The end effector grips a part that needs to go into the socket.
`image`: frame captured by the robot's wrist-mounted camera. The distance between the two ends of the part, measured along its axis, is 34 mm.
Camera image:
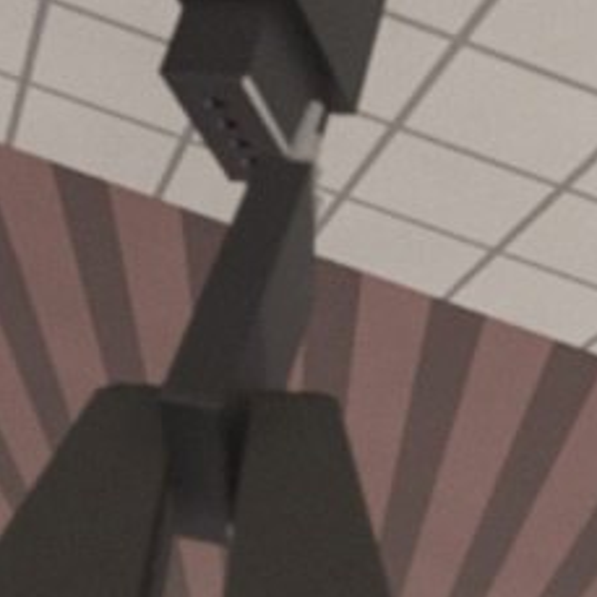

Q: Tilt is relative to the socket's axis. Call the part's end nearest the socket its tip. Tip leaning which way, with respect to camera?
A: Away from the camera.
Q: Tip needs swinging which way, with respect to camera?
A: Toward the camera.
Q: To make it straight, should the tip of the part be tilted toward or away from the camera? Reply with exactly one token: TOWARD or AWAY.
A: TOWARD
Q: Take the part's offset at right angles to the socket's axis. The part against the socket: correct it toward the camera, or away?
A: away
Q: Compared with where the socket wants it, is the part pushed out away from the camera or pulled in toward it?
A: Pulled in
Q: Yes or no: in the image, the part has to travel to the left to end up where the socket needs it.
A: Yes
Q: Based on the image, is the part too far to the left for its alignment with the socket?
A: No
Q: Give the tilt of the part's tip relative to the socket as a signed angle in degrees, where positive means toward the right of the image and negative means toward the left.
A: +4°
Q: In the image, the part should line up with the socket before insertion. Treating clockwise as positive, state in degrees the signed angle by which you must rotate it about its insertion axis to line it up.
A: -11°
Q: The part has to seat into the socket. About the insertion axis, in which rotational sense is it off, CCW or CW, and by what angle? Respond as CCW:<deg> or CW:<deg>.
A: CW:11
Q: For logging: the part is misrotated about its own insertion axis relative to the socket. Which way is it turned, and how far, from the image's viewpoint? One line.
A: clockwise 11 degrees
